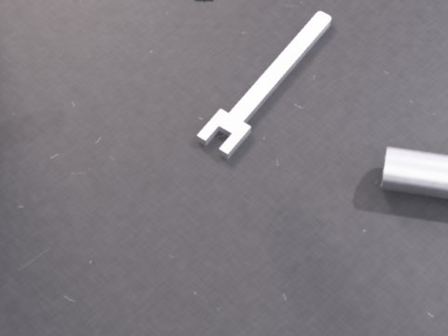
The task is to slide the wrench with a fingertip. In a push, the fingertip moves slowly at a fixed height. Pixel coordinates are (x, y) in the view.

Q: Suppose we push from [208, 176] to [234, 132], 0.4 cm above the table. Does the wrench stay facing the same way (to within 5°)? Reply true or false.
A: true
